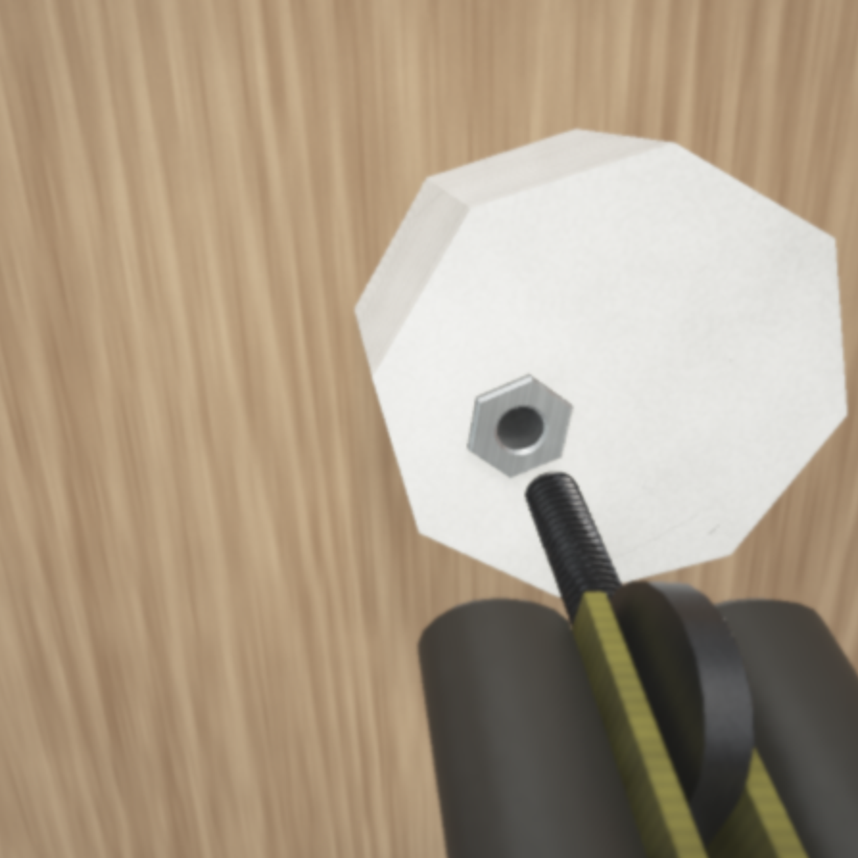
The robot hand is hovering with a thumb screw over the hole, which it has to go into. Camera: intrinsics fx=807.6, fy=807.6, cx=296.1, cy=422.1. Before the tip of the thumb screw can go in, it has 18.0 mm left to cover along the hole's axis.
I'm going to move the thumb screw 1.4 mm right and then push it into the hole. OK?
No. Swing the thumb screw's tail end 13° up in the image, pivoting on its tip. Then make that move, and push it straight in.
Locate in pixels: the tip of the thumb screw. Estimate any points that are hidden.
(550,490)
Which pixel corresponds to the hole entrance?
(521,430)
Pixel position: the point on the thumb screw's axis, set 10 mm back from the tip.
(576,553)
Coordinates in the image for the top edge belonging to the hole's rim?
(523,408)
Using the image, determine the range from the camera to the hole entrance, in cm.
11.1 cm
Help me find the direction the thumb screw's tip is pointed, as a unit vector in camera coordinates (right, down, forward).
[-0.01, -0.58, 0.82]
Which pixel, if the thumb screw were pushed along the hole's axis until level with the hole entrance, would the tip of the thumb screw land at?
(510,427)
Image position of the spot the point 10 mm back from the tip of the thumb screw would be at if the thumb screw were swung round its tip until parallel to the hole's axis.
(579,535)
